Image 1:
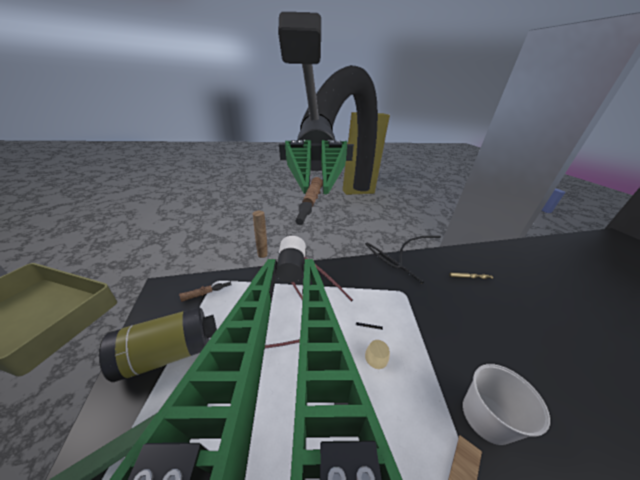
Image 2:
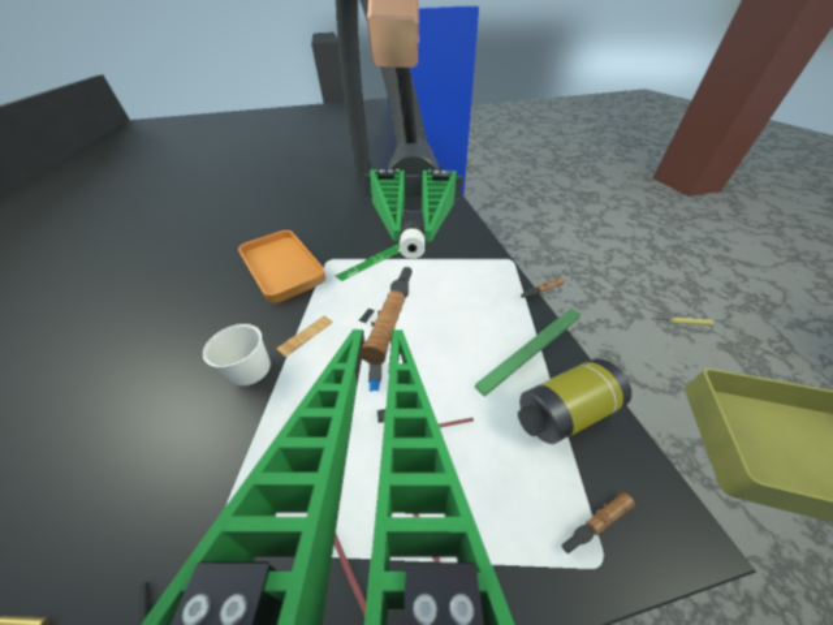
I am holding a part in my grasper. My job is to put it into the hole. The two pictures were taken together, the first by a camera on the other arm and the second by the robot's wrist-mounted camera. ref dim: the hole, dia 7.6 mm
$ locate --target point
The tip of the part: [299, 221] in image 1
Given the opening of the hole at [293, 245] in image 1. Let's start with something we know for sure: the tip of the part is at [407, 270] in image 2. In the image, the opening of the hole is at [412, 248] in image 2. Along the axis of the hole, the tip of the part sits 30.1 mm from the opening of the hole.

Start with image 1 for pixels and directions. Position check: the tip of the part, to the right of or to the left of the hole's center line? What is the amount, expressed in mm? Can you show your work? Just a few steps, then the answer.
Leading end at [299, 221], hole at [293, 245]
Gap along the axis ≈ 30.1 mm
Pushed straight in, it lands at [297, 245]
Its miss has a component of 4.0 px right
Scale that way ≈ 1.39 px/mm
Offset = 4.0 / 1.39 = 2.9 mm
So: 2.9 mm right

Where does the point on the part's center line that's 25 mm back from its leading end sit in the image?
[306, 206]

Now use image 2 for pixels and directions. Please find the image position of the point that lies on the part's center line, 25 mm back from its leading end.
[398, 293]

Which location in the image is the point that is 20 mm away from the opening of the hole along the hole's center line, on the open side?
[412, 262]

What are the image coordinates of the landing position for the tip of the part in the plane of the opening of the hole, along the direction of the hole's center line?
[408, 248]
